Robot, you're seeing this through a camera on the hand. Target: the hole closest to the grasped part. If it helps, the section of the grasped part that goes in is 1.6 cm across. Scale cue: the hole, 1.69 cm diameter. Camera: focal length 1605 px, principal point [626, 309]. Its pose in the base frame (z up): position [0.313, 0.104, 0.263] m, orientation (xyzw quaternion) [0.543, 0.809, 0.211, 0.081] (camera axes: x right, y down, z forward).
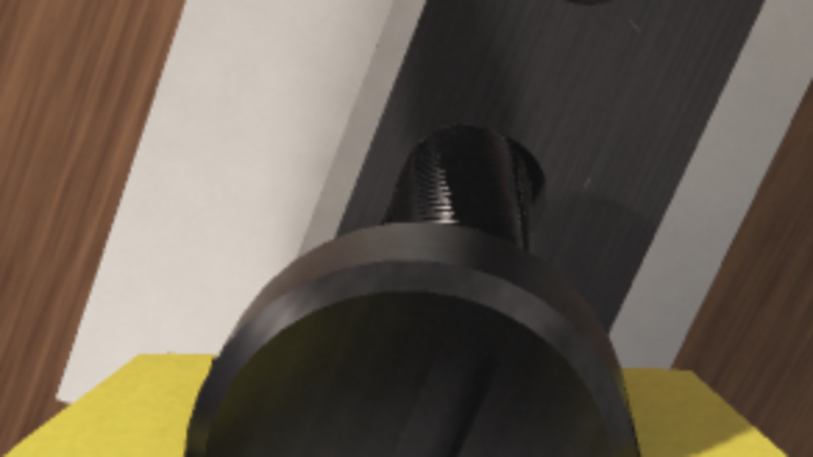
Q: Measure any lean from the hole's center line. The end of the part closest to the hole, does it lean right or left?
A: It leans right.
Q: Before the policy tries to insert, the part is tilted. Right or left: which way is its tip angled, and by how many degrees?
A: Right, 2 degrees
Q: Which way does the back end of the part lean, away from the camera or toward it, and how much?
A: Toward the camera, 9 degrees.
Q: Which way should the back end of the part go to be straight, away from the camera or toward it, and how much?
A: Away from the camera, 9 degrees.
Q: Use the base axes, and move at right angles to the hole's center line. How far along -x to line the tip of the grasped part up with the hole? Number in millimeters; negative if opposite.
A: -4.2
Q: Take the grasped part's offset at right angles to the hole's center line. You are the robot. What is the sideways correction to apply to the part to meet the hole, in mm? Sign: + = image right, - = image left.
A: +2.1 mm
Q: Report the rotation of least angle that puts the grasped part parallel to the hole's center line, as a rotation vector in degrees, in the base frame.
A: [-6, 7, 0]
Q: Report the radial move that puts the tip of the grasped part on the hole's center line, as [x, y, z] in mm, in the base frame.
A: [4.2, 4.1, 0.0]
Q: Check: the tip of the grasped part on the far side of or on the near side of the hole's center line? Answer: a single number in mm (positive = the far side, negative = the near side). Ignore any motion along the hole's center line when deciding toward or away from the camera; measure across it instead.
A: -5.5
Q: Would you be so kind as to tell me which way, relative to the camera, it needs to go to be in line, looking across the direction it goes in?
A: Away from the camera
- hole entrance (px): [482, 193]
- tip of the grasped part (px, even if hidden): [465, 183]
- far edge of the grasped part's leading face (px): [467, 240]
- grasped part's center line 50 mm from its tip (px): [445, 296]
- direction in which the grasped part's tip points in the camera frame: [-0.06, -0.28, 0.96]
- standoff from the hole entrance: 10.5 mm
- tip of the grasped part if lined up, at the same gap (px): [484, 224]
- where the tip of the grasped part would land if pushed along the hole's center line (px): [464, 154]
